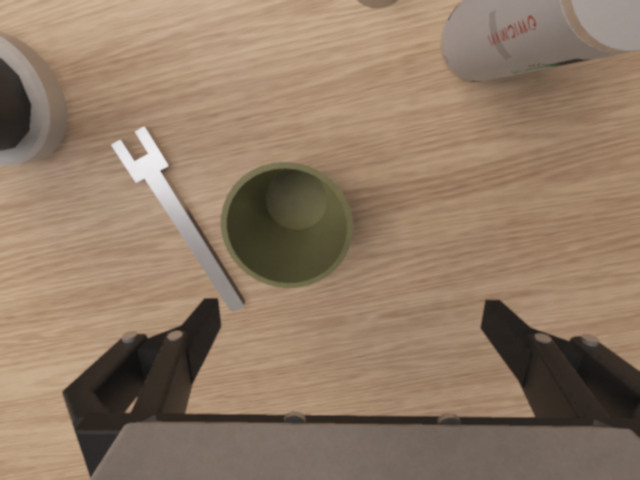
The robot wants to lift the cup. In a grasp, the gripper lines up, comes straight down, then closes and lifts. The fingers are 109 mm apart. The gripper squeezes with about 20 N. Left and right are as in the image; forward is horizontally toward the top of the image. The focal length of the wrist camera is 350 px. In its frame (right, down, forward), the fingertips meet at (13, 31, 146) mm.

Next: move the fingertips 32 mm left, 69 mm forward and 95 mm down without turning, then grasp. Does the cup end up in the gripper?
No.

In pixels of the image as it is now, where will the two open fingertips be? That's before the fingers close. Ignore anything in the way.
(200, 130) and (380, 129)
